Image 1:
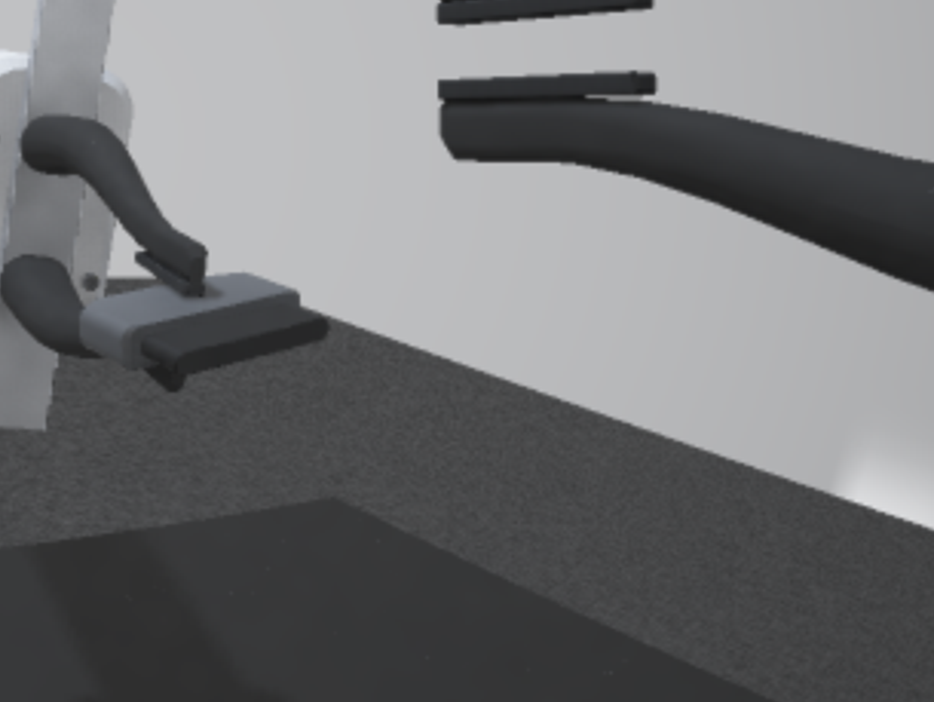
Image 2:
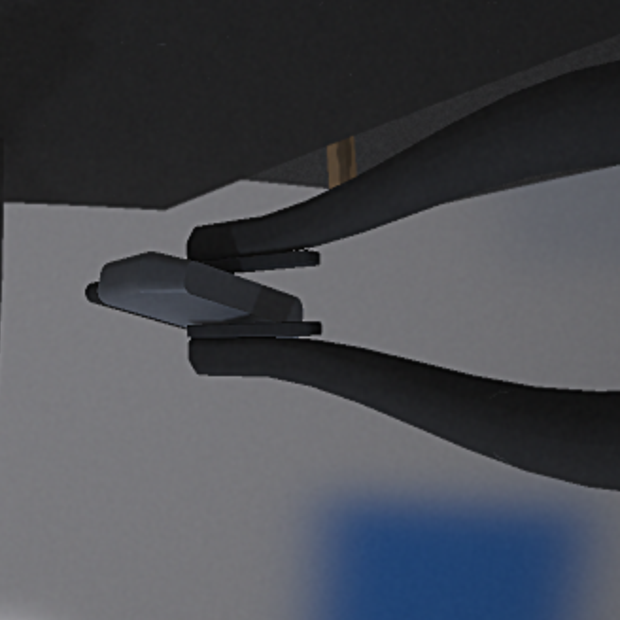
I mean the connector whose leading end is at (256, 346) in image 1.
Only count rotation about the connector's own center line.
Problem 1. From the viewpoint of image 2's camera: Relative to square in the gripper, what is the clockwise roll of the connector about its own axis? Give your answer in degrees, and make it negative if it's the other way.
13

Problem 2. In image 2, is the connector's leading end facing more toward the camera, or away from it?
Away
